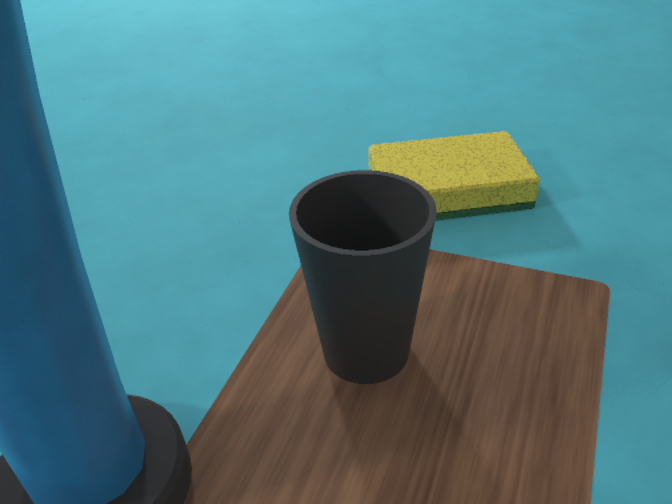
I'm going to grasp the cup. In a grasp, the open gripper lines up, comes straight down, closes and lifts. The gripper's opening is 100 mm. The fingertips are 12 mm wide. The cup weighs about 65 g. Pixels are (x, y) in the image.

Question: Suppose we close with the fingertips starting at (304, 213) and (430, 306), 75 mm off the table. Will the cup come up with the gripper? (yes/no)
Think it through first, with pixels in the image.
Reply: Way in: clear.
The fingers overlap it by 26 mm from their tips.
Width at the pads: 70 mm
Once gripped, the pads press on it head-on.
Weight: about 65 g
Center of mass: (364, 289), 3 mm horizontally from the middle of where it's gripped
The pads can hold that.
Answer: yes
